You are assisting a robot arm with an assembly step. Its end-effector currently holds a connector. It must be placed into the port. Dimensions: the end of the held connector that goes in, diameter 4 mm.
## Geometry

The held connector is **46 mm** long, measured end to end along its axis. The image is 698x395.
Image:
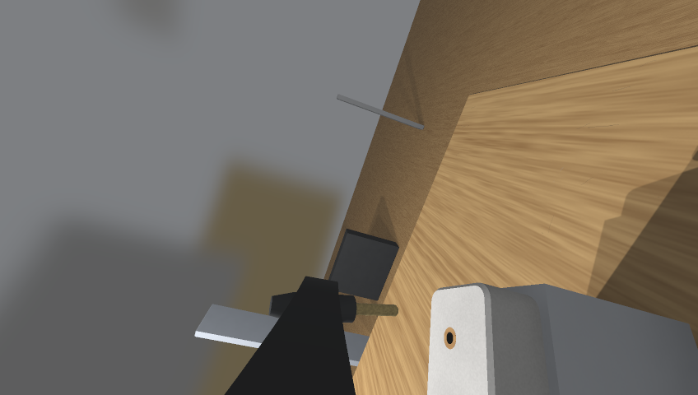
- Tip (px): (396, 310)
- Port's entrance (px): (449, 338)
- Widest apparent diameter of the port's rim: 12 px
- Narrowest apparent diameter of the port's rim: 7 px
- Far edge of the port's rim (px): (446, 337)
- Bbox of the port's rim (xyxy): [446, 331, 453, 344]
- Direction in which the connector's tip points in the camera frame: [0.93, 0.17, 0.31]
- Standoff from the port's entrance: 25 mm
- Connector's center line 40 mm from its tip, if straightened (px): (292, 286)
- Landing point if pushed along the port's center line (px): (453, 323)

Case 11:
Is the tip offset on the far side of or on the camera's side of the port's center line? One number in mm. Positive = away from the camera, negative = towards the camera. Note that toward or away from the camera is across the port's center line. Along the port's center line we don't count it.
-2

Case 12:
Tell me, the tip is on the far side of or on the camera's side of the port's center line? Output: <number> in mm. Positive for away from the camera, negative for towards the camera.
-2

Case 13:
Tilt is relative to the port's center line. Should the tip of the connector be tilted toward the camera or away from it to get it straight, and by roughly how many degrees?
Toward the camera, 5.3°

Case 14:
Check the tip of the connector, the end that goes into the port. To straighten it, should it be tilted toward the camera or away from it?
Toward the camera
